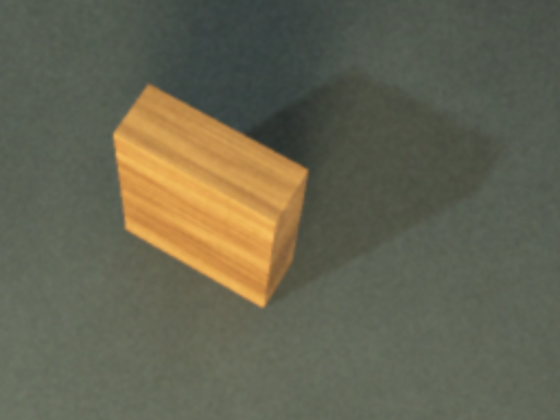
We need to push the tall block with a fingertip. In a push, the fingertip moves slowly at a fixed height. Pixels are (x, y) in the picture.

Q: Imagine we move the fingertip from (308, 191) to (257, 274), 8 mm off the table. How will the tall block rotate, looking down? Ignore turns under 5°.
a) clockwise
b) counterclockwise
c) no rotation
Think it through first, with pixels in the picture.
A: In the picture, it goes mostly down.
The center of mass is at (209, 202). Projected to the push's height, it's at (208, 236).
The push's line passes right of the center of mass.
Pushing down, right of the center of mass, turns it clockwise.
Answer: a
